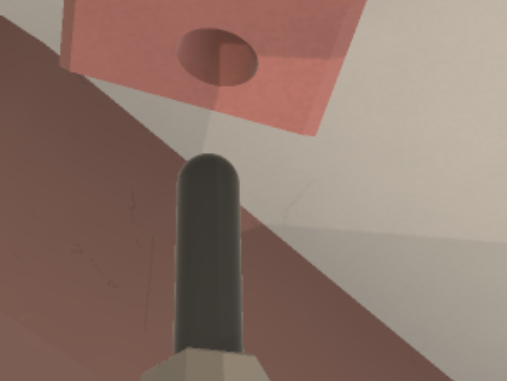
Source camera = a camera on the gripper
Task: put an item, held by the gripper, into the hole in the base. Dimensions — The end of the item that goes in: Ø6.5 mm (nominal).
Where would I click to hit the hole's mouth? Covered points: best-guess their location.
[217, 58]
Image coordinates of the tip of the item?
[208, 160]
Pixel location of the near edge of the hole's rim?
[224, 30]
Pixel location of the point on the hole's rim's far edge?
[209, 84]
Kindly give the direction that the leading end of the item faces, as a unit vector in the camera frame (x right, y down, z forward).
[0.00, -0.75, 0.66]
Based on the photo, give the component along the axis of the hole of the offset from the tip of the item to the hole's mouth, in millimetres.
5.1
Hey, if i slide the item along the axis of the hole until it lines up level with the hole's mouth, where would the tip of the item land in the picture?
[218, 124]
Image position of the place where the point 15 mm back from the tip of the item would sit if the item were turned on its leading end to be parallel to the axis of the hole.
[174, 280]
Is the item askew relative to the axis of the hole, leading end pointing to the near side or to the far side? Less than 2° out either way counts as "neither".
Far side
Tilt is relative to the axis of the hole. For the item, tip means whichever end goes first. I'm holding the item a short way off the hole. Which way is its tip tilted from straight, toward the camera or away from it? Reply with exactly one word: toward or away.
away
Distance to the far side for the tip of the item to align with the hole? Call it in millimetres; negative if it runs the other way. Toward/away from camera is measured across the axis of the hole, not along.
-10.3
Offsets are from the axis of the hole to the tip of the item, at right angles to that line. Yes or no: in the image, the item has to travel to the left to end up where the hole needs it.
Yes
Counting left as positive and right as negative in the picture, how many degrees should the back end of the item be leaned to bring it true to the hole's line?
12°
